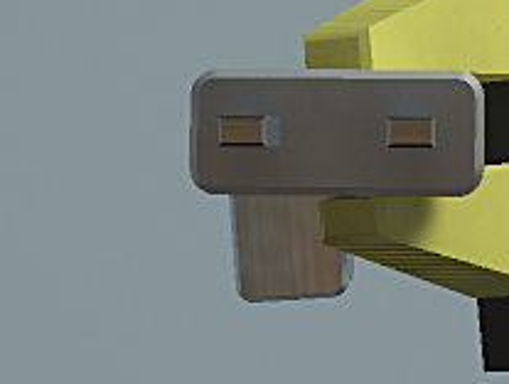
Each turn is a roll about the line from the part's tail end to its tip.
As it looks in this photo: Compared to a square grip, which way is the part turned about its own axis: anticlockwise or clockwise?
clockwise
